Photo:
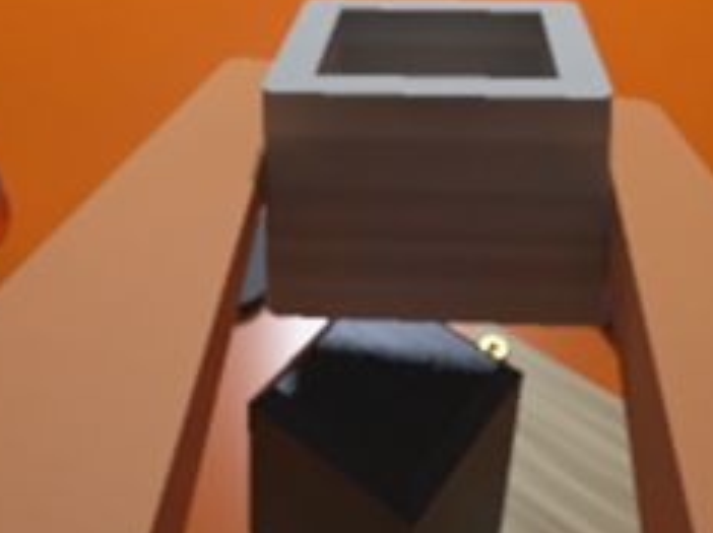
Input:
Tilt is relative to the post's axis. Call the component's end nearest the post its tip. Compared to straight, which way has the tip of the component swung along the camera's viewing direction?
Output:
Toward the camera
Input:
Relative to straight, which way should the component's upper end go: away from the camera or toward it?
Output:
Its upper end should go toward the camera.
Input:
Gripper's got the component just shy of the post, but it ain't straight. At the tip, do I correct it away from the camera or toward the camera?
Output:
Away
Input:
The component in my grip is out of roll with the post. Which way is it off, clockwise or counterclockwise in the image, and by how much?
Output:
Counterclockwise, by 32°.
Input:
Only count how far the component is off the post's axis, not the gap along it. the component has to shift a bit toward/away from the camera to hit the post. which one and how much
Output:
toward, 2.1 mm
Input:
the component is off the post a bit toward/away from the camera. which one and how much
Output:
away, 2.1 mm
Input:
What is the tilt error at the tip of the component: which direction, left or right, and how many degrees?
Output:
Right, 4°
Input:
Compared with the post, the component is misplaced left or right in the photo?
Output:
Right
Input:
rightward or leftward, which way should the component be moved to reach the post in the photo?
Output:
leftward
